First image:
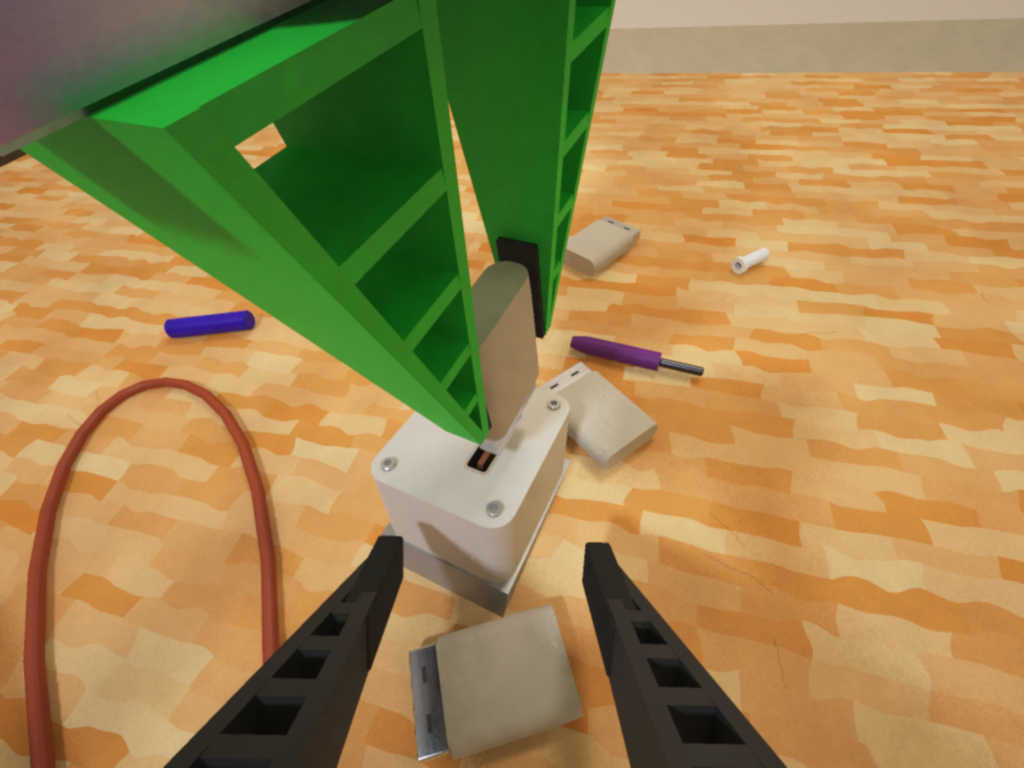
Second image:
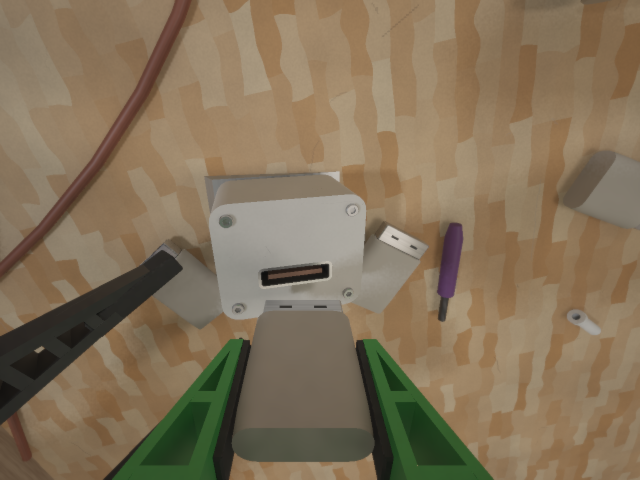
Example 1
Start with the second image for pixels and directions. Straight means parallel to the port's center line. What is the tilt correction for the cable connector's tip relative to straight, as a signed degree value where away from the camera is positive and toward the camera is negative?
-4°
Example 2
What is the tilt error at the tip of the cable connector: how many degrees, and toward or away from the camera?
4° away from the camera
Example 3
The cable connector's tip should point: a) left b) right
a
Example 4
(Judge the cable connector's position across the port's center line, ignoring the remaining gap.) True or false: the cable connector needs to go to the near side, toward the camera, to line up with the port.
True
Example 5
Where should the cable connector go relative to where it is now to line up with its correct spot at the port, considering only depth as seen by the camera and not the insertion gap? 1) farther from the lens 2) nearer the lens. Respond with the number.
2
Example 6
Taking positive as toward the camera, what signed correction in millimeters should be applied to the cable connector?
+4.8 mm
